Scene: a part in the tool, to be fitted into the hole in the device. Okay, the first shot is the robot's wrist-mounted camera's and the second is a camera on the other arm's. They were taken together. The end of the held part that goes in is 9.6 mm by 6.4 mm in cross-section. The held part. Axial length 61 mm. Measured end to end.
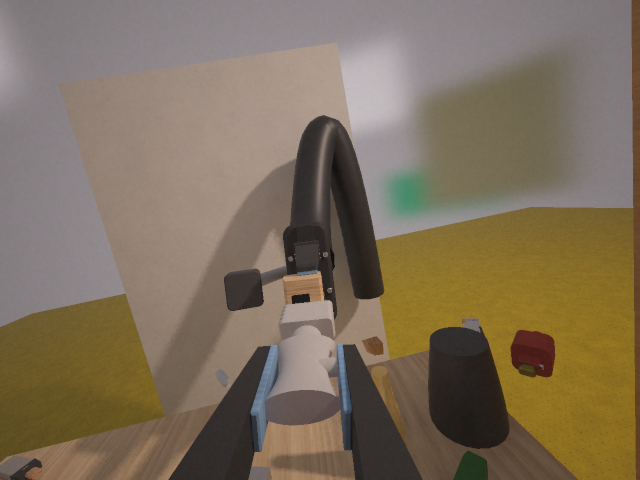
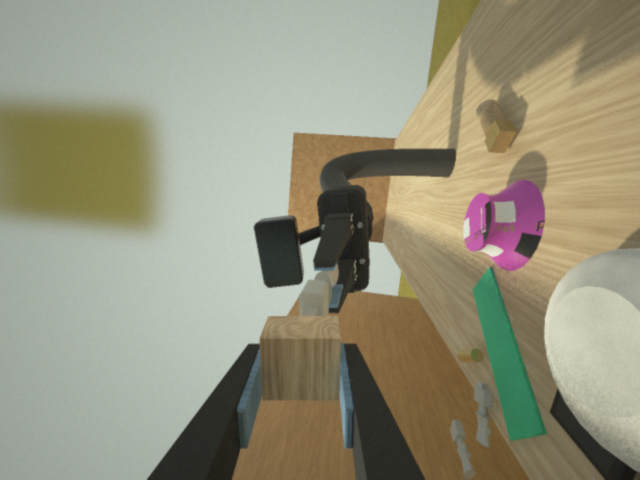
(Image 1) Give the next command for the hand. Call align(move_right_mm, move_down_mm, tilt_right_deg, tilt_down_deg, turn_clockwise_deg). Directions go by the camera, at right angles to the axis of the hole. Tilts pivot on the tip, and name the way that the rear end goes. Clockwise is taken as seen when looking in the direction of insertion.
align(-4.7, 0.6, 2, -12, 0)
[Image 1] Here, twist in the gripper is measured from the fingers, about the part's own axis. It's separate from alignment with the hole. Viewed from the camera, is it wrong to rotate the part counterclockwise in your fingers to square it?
Yes
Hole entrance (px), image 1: [301, 300]
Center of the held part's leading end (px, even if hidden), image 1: [309, 307]
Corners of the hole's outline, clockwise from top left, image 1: [291, 295], [309, 293], [310, 305], [292, 308]
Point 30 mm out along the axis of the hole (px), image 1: [298, 315]
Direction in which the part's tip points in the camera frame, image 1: [0.00, -0.20, 0.98]
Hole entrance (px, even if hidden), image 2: [306, 336]
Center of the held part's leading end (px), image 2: [308, 323]
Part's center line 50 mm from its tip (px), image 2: [327, 278]
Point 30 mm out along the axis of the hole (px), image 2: [309, 301]
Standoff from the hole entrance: 18.2 mm
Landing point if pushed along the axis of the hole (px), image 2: [306, 347]
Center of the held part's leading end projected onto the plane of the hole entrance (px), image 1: [309, 299]
